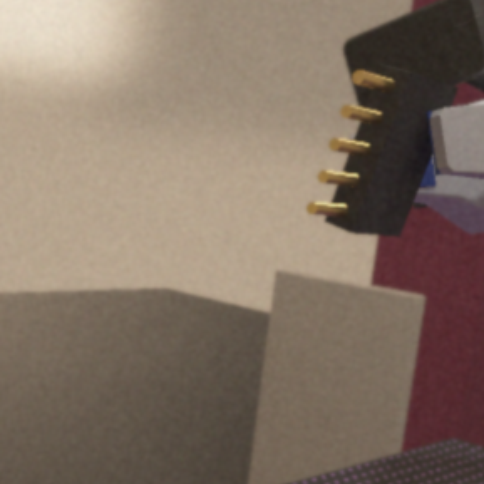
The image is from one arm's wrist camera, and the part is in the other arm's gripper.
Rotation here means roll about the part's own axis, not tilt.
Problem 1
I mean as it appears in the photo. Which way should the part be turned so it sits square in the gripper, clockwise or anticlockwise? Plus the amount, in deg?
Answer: anticlockwise, 29.7 degrees

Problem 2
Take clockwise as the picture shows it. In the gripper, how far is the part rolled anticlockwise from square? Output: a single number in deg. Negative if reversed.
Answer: -29.7

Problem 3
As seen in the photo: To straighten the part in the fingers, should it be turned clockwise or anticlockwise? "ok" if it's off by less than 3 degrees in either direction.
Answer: anticlockwise

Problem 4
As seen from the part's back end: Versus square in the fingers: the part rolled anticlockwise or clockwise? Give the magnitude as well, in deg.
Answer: anticlockwise, 29.7 degrees
